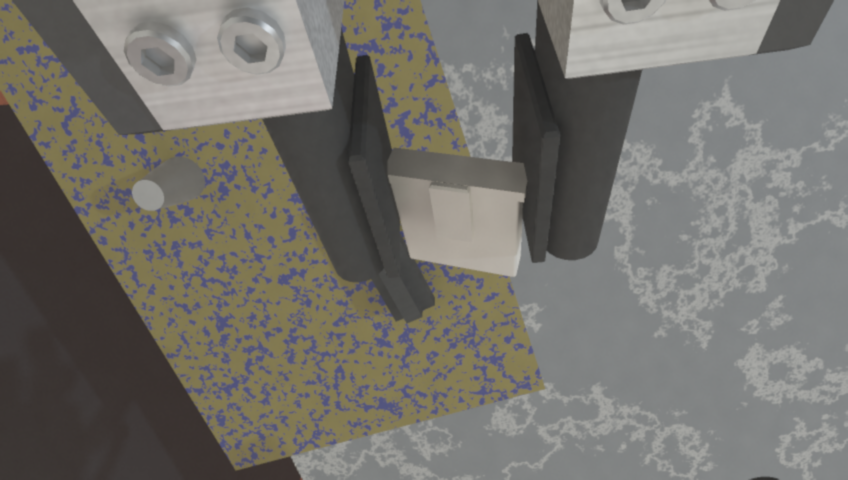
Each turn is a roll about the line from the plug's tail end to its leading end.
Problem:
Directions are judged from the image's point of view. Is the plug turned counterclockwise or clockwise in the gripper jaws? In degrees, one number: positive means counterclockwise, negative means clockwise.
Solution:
-19
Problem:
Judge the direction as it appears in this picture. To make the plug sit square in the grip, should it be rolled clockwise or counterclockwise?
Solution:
Counterclockwise
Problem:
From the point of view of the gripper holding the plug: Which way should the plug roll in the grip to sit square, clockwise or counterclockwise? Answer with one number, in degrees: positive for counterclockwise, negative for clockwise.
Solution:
19
